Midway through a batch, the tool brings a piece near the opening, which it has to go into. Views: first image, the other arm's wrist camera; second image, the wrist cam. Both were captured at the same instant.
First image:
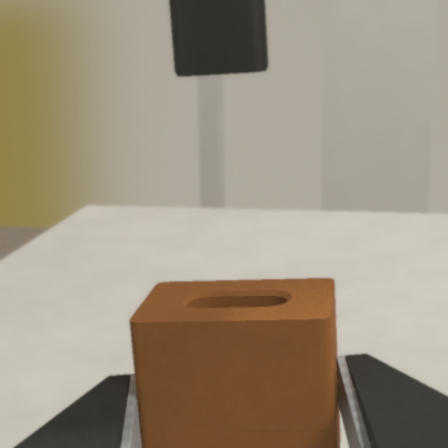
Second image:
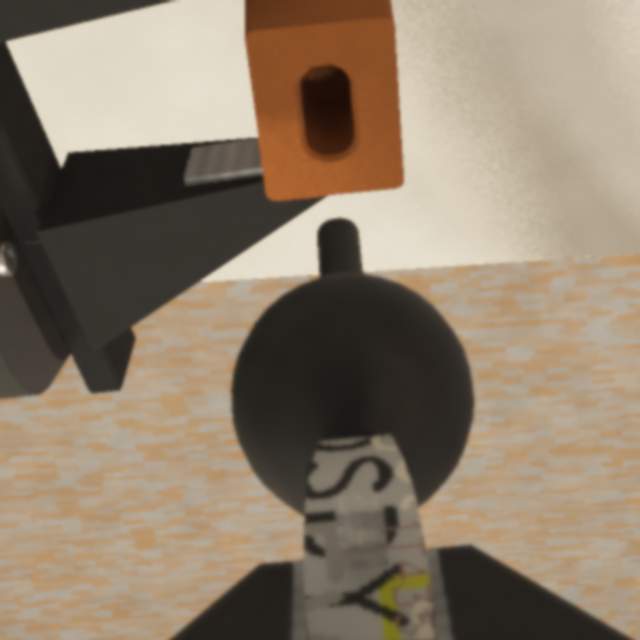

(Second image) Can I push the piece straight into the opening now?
Yes. It's lined up and straight, so push it straight in.
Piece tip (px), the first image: [221, 73]
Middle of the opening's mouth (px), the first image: [236, 298]
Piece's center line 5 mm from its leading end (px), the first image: [219, 32]
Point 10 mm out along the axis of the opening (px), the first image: [231, 226]
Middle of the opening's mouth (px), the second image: [327, 113]
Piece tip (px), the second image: [340, 257]
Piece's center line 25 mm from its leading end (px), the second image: [353, 409]
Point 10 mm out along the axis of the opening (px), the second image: [331, 158]
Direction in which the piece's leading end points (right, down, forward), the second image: [-0.05, -0.69, 0.72]
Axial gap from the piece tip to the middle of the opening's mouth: 29.8 mm
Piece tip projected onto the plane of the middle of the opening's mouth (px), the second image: [327, 113]
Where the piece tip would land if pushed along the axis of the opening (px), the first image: [236, 298]
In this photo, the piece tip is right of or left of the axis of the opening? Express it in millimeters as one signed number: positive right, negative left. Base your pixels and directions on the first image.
0.0
